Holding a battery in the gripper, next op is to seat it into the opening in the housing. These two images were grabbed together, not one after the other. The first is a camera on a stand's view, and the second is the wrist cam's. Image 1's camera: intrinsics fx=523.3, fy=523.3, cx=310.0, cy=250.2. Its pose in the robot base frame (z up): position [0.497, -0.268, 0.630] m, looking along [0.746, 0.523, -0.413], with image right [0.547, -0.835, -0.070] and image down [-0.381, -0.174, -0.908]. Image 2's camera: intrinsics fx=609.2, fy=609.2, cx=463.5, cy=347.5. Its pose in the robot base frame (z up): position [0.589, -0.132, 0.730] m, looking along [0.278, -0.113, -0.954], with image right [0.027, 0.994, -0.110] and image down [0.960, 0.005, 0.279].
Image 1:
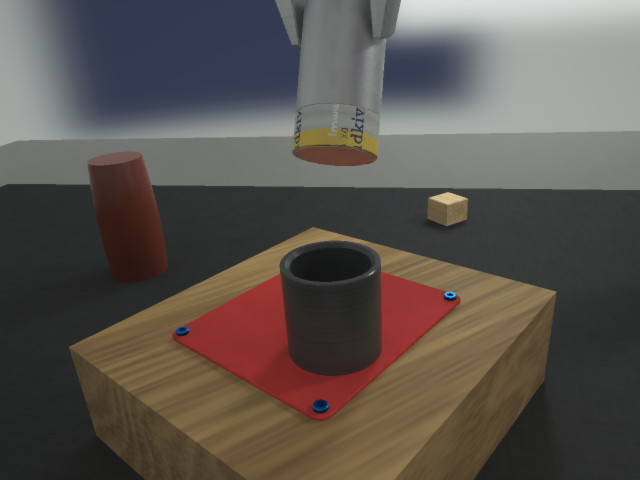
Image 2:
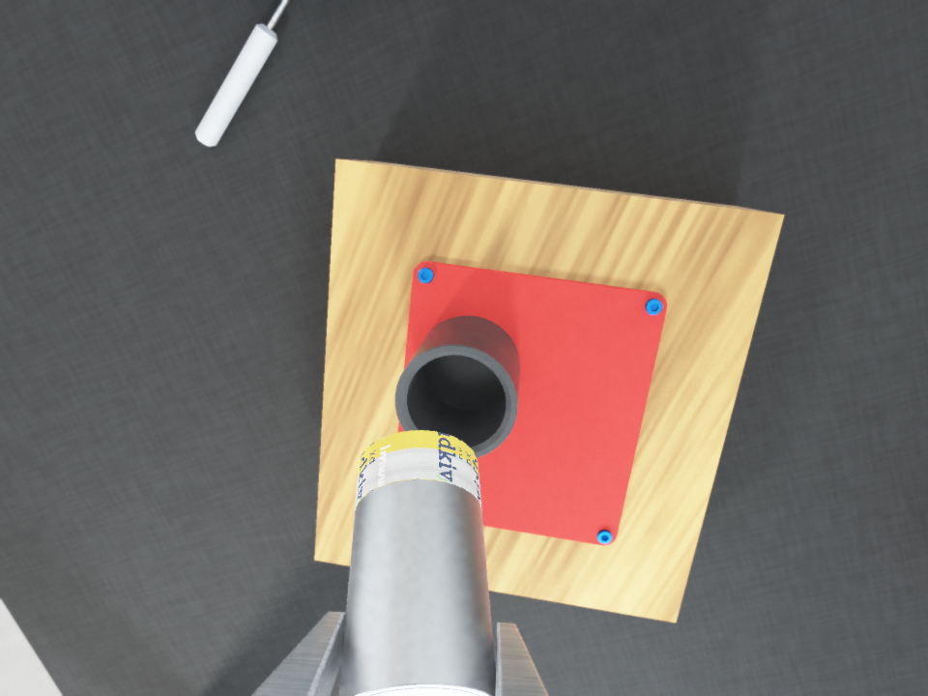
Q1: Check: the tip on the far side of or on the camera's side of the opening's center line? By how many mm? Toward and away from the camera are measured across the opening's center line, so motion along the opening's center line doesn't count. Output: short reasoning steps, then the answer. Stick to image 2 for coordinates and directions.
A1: Image 2: tip at (418, 466), opening at (455, 404)
Image 1: tip at (334, 156), opening at (329, 260)
Let g be the gap along the axis, d the offset away from image 2's camera, and s the offset to the right in image 2
s ≈ -4.2 mm
In image 2 it looks 19.4 mm out along the axis: 0.39 g + 0.92 d + 0.02 s = 19.4
In image 1 it looks 40.0 mm out along the axis: 0.9 g + 0.26 d + 0.35 s = 40.0
Solving: g = 45.5 mm, d = 1.9 mm
Answer: Far side, 1.9 mm

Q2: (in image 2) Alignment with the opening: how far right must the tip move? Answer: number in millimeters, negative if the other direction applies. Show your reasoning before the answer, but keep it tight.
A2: Tip at (418, 466), opening at (455, 404)
Gap along the axis ≈ 45.3 mm
Pushed straight in, it lands at (442, 406)
Its miss has a component of 12.0 px left
Scale that way ≈ 2.87 px/mm
Offset = 12.0 / 2.87 = 4.2 mm
Answer: 4.2

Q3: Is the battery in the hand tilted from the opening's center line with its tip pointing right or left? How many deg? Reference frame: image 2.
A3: Left, 17 degrees

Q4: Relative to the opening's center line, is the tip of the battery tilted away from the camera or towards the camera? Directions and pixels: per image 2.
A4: Towards

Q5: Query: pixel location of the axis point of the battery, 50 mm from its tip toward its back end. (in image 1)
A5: (344, 31)

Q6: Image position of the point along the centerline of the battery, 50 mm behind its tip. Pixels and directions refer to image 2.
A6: (418, 656)

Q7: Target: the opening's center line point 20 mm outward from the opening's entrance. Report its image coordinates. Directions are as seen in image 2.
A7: (447, 427)

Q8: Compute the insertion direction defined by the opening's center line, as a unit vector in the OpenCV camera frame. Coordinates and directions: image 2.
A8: [0.11, -0.28, 0.95]

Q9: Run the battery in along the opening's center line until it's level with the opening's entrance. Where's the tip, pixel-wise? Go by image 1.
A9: (340, 262)

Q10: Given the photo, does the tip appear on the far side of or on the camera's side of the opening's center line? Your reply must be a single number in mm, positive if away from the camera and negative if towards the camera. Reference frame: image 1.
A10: -2.0

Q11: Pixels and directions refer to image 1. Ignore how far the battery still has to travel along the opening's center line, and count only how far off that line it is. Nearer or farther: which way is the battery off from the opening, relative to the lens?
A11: Nearer

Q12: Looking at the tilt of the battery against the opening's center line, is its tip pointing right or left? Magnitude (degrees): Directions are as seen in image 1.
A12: Left, 8 degrees

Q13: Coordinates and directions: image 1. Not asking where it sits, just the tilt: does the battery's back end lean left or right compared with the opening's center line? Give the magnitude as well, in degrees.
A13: Right, 8 degrees
